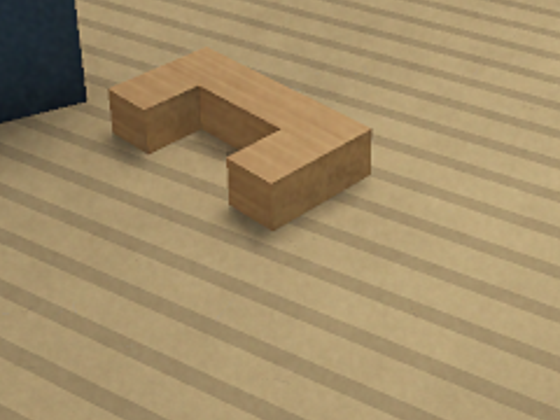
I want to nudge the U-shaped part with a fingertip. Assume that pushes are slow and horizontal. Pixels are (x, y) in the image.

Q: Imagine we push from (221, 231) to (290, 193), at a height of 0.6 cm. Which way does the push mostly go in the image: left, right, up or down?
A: right

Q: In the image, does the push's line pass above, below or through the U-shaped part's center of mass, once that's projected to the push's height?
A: Below it

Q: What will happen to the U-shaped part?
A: It slides, and turns counterclockwise by about 15° (seen from above).
